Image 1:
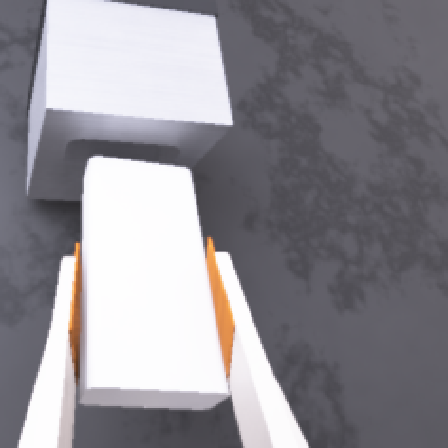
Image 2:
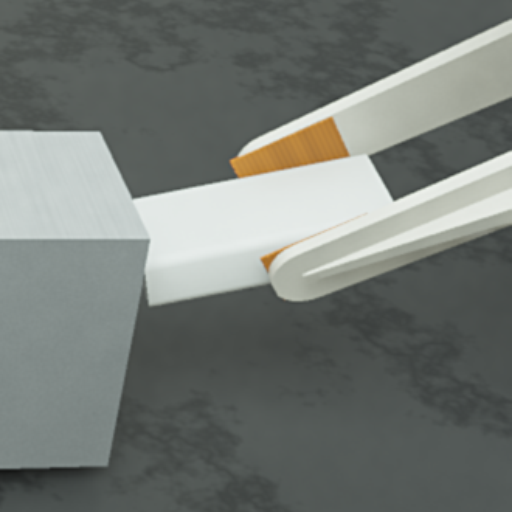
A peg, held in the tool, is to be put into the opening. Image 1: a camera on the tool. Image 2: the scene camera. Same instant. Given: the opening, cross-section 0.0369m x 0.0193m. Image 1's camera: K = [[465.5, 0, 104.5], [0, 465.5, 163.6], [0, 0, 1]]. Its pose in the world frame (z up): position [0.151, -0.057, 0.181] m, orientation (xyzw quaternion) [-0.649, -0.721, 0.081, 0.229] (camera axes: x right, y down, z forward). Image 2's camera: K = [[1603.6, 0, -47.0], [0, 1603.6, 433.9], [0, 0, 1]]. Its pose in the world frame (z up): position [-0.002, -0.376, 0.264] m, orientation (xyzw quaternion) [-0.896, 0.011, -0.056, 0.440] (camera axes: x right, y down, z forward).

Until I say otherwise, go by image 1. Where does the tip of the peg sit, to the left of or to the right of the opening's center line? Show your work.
Tip at (136, 177), opening at (121, 156)
Gap along the axis ≈ 8.1 mm
Pushed straight in, it lands at (134, 154)
Its miss has a component of 14.0 px to the right
Scale that way ≈ 3.09 px/mm
Offset = 14.0 / 3.09 = 4.5 mm
Answer: Right

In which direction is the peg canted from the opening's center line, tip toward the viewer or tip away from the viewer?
Away

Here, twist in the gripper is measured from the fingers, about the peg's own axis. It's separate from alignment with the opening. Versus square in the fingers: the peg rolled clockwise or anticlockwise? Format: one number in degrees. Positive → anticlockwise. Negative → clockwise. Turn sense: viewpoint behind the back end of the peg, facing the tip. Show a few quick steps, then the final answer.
Across its tip, its midline runs from (85, 171) to (184, 183)
Square in the fingers, that would run from (85, 179) to (187, 175)
So it's rolled about 15° clockwise
Answer: -15

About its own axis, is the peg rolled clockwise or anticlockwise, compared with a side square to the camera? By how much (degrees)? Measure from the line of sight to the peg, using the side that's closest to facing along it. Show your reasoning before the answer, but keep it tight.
Across its tip, its midline runs from (85, 171) to (184, 183)
Square to the camera, that would run from (85, 181) to (187, 173)
So it's rolled about 18° clockwise
Answer: Clockwise, 18°
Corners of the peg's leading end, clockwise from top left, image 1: (90, 155), (193, 169), (177, 197), (81, 185)
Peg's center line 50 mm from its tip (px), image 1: (148, 335)
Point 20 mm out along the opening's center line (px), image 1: (123, 214)
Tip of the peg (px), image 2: (136, 253)
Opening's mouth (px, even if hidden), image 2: (108, 268)
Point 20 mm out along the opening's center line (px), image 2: (182, 267)
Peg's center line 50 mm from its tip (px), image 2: (326, 216)
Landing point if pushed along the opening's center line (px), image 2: (106, 253)

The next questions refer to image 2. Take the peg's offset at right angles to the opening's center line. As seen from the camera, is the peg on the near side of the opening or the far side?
far
